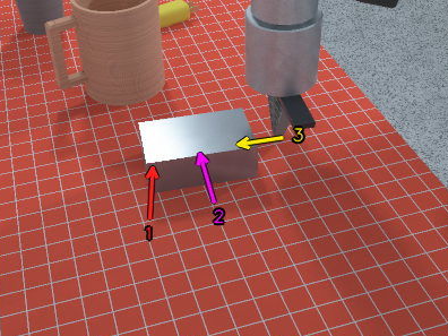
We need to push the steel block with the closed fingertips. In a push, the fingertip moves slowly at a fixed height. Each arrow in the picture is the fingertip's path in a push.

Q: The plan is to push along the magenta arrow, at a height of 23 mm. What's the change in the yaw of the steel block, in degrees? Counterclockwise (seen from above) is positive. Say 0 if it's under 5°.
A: 0

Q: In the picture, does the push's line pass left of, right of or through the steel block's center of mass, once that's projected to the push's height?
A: Through it

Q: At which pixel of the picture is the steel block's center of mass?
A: (197, 149)

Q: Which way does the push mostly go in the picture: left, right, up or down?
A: up

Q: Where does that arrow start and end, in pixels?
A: From (214, 201) to (199, 154)
